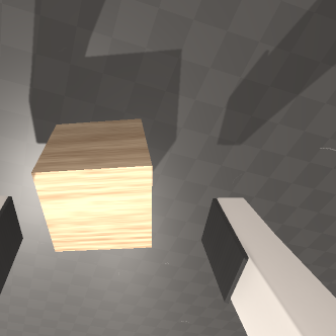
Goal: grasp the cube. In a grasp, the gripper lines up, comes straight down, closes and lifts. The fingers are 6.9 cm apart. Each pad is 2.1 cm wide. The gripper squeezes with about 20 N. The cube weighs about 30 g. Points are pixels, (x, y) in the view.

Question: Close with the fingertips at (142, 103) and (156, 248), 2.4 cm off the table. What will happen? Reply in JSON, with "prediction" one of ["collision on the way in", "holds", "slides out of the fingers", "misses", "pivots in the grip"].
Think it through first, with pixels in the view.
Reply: Way in: clear.
The fingers overlap it by 1.3 cm from their tips.
Width at the pads: 3.7 cm
Once gripped, the pads press on it head-on.
Weight: about 30 g
Center of mass: (100, 181), 1.6 cm horizontally from the middle of where it's gripped
The pads can hold that.
Answer: {"prediction": "holds"}
